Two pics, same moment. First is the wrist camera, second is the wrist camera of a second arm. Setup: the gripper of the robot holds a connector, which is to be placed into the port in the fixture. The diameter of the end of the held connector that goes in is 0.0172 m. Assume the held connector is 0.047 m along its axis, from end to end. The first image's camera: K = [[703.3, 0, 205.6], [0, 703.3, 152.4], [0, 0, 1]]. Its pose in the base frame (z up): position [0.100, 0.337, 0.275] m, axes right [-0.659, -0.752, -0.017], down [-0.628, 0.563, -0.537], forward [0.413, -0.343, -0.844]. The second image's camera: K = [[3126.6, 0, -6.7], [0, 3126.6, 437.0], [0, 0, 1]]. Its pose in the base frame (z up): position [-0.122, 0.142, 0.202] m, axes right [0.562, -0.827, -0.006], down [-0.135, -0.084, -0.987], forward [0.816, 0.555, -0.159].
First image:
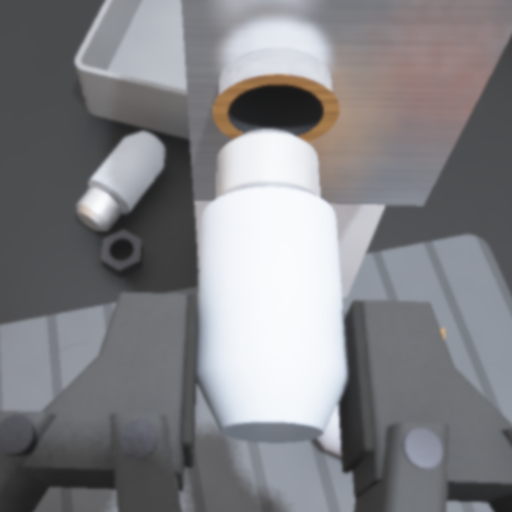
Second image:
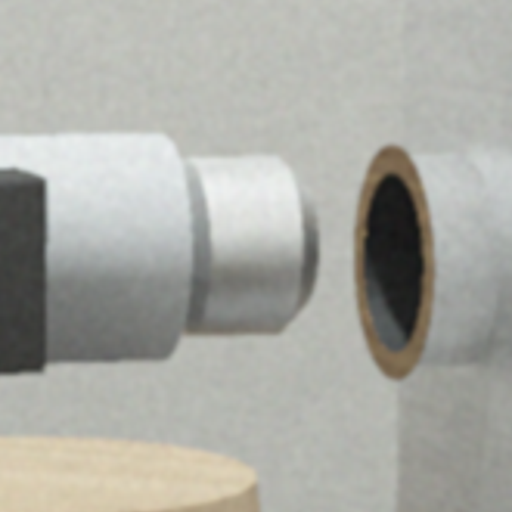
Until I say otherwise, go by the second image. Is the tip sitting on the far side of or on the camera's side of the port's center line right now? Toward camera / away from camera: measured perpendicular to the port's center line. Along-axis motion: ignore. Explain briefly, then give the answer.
The second image: tip at (299, 245), port at (393, 262)
The first image: tip at (266, 149), port at (275, 113)
Let g be the gap along the axis, d the offset away from the second image's camera, and s the offset downward in the second image
s ≈ -1.9 mm
In the second image it looks 8.9 mm out along the axis: 0.94 g + 0.34 d = 8.9
In the first image it looks -1.7 mm across the axis (right is positive): -1.0 d + 0.03 s = -1.7
Solving: g = 8.9 mm, d = 1.6 mm
=> far side
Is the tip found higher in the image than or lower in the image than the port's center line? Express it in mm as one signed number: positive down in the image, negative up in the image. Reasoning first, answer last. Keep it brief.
Tip at (299, 245), port at (393, 262)
Gap along the axis ≈ 8.9 mm
Pushed straight in, it lands at (386, 243)
Its miss has a component of 19.6 px up in the image
Scale that way ≈ 10.32 px/mm
Offset = 19.6 / 10.32 = 1.9 mm
=> -1.9
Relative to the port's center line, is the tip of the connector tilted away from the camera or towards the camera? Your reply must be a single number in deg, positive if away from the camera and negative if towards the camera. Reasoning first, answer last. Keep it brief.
If it were straight, the connector would be seen about 72° from end-on
It's seen about 72° from end-on
Its rear end leans 72 - 72 = 0°
=> 0
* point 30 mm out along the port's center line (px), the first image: (279, 266)
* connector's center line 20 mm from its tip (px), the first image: (268, 255)
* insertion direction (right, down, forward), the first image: [0.03, -0.84, 0.54]
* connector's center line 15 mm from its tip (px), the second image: (150, 248)
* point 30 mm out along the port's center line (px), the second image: (93, 271)
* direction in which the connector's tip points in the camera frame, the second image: [0.98, -0.03, 0.22]
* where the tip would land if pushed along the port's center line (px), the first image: (265, 107)
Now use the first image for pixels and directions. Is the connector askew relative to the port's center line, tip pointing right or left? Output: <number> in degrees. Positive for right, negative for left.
0
